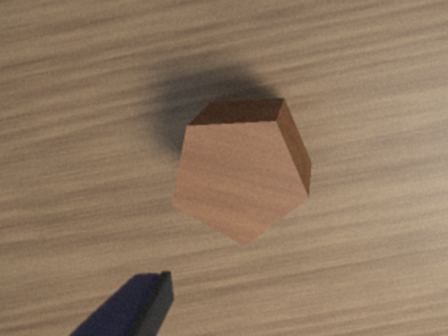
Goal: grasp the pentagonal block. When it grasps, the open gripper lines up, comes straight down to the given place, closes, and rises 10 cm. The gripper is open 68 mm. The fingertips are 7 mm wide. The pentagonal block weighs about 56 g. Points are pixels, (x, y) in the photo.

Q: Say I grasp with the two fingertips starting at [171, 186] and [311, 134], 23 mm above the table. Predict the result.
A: It's held firmly, and lifts cleanly.
